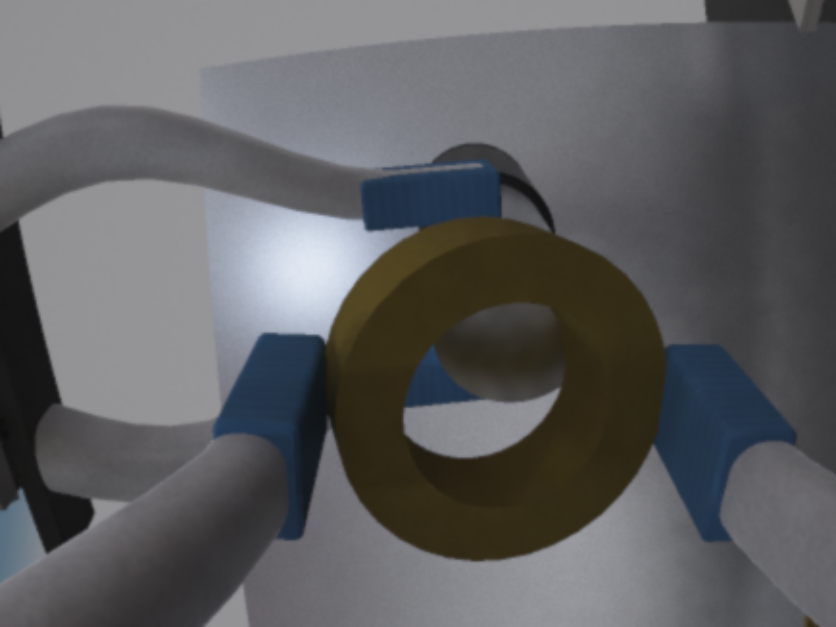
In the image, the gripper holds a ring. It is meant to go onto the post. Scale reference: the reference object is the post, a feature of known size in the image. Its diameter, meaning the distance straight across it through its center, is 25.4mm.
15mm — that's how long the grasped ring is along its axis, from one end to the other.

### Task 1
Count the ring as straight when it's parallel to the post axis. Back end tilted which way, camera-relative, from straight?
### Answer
Toward the camera.

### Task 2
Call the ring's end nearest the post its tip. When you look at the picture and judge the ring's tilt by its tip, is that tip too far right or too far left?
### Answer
The tip is too far left.

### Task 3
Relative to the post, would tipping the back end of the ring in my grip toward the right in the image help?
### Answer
No

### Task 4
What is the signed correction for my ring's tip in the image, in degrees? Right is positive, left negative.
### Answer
14°

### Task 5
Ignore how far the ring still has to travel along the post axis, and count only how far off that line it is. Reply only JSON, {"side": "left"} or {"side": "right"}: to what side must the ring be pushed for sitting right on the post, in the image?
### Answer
{"side": "right"}

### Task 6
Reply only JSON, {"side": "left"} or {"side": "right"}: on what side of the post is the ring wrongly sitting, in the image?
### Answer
{"side": "left"}

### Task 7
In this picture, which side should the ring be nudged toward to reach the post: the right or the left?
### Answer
It should be nudged toward the right.
